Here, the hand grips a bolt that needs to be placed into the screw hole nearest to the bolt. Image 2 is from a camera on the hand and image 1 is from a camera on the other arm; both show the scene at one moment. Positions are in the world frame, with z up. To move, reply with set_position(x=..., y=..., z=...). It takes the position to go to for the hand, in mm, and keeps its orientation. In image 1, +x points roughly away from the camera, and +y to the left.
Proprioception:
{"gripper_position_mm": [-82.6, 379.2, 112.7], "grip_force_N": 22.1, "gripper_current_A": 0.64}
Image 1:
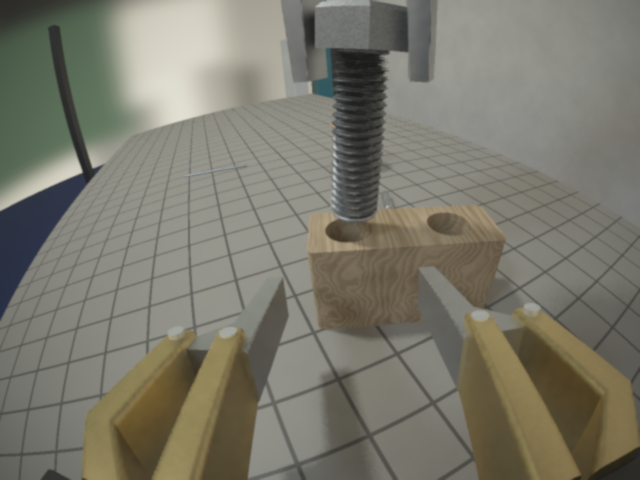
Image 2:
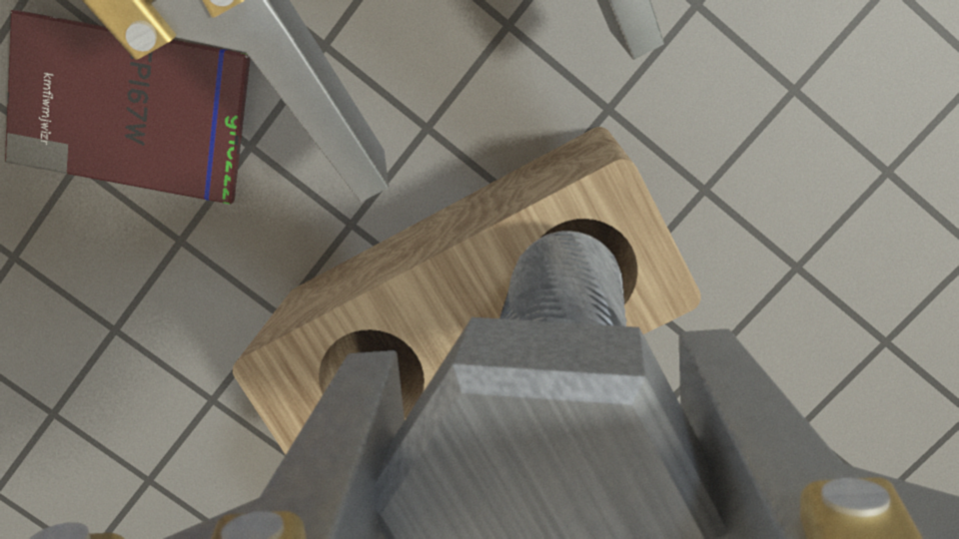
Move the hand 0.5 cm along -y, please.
set_position(x=-82.6, y=374.2, z=112.7)
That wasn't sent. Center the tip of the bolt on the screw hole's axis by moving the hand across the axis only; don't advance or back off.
set_position(x=-80.1, y=381.9, z=112.7)
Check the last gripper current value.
0.64 A
